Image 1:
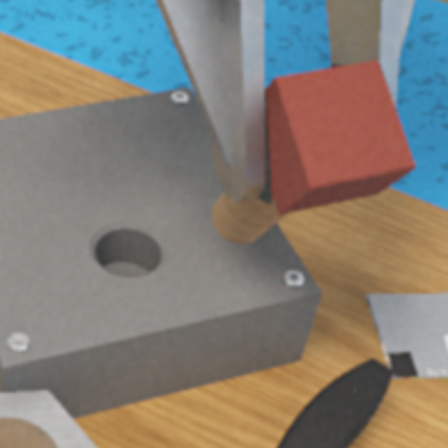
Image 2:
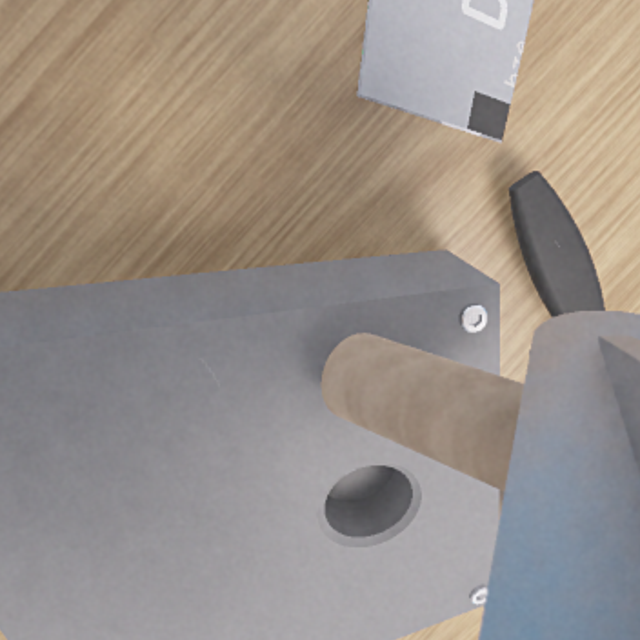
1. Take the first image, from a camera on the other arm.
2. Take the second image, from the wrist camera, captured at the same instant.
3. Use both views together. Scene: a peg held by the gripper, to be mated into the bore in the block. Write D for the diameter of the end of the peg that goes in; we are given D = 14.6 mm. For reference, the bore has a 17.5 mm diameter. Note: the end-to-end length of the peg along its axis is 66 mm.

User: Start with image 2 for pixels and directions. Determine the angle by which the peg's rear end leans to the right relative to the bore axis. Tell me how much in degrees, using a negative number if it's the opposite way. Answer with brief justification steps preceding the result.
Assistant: Tip at (358, 376)
30 mm back along its center line: (508, 434)
If it were straight, that would be at (412, 478)
The difference has a component of 111.7 px to the right
At about 7.76 px/mm, that's 111.7 / 7.76 = 14.4 mm
Its rear end leans asin(14.4 / 30) = 29° that way, so its tip points to the left
Final answer: 29
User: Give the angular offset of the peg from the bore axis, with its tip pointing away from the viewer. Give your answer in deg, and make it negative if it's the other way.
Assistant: -7
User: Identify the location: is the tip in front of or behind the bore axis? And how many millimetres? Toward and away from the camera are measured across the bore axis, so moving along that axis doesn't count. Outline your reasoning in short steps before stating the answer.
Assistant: Image 2: tip at (358, 376), bore at (371, 506)
Image 1: tip at (238, 217), bore at (128, 248)
Let g be the gap along the axis, d the offset away from image 2's camera, and s the offset to the right in image 2
s ≈ 6.9 mm
In image 2 it looks -20.5 mm out along the axis: 0.64 g + 0.77 d - 0.04 s = -20.5
In image 1 it looks 11.5 mm out along the axis: 0.7 g - 0.43 d - 0.56 s = 11.5
Solving: g = 3.8 mm, d = -29.5 mm
Final answer: 29.5 mm in front
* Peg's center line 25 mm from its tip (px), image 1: (273, 186)
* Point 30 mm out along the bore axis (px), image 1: (139, 160)
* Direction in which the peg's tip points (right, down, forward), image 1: [-0.24, 0.27, 0.93]
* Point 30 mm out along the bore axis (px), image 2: (417, 623)
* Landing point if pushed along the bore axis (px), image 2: (353, 367)
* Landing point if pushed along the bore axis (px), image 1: (236, 227)
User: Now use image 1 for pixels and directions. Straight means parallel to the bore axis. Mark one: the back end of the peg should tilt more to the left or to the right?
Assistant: left
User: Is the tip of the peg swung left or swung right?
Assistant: It's swung left.
